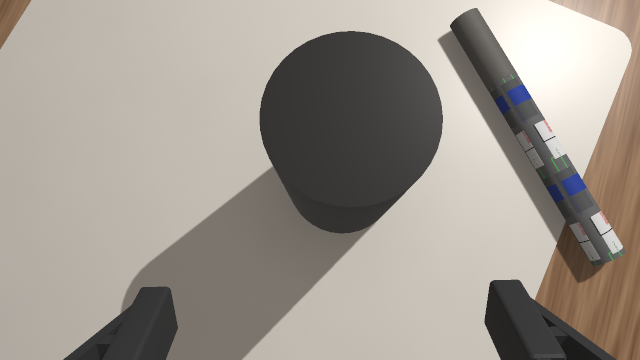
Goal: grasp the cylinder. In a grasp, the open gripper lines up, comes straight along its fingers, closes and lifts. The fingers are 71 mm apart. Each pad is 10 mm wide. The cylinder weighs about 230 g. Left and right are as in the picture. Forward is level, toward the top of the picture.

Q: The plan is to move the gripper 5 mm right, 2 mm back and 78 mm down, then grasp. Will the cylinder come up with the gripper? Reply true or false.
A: false

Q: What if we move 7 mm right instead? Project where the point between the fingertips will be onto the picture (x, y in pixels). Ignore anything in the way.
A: [362, 304]

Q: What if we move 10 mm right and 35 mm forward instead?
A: [371, 155]

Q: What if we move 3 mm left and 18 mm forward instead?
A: [317, 226]

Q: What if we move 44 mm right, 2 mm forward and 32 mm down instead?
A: [481, 288]

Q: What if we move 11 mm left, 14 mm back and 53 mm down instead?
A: [297, 336]

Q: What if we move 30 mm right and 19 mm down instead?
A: [442, 299]
